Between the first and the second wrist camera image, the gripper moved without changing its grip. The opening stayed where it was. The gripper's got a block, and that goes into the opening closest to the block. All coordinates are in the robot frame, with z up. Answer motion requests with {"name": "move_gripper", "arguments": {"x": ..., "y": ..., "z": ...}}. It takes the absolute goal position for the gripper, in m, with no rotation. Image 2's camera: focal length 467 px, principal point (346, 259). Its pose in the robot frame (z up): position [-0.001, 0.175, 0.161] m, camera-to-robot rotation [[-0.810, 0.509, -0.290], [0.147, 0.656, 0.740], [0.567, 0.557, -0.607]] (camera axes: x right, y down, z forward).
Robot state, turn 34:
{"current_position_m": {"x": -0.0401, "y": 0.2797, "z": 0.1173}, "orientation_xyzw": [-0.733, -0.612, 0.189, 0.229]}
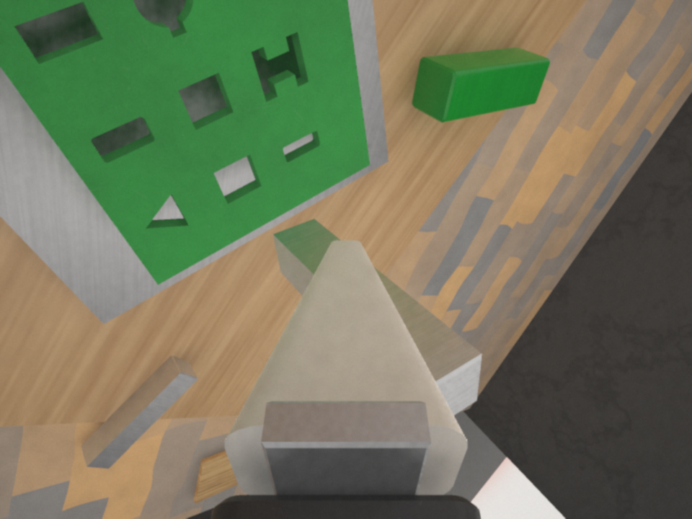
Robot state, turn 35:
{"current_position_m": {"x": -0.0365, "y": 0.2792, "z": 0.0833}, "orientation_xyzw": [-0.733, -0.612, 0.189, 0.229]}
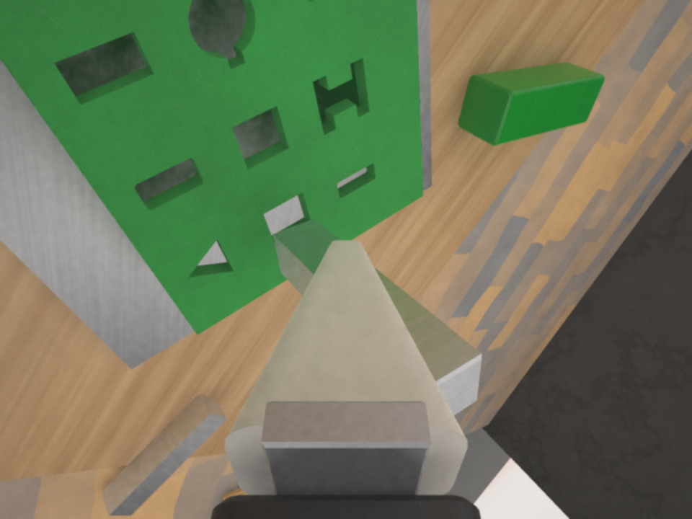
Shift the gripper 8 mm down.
{"name": "move_gripper", "arguments": {"x": -0.0365, "y": 0.2792, "z": 0.0753}}
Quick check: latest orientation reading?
[-0.733, -0.612, 0.189, 0.229]
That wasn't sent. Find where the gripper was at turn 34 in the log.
{"x": -0.0401, "y": 0.2797, "z": 0.1173}
